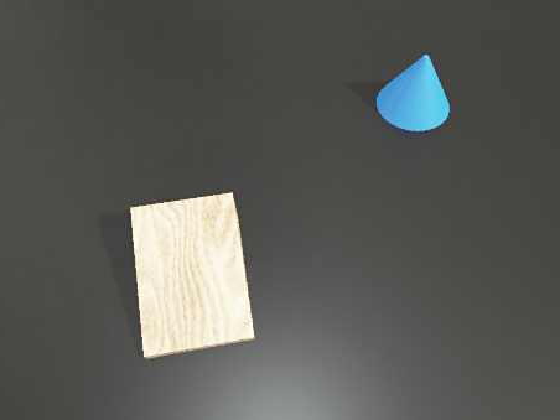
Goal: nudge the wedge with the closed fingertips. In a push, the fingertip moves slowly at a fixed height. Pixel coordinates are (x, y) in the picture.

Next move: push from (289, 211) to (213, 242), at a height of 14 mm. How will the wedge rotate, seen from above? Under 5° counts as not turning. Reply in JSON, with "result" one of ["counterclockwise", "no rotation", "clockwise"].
{"result": "no rotation"}
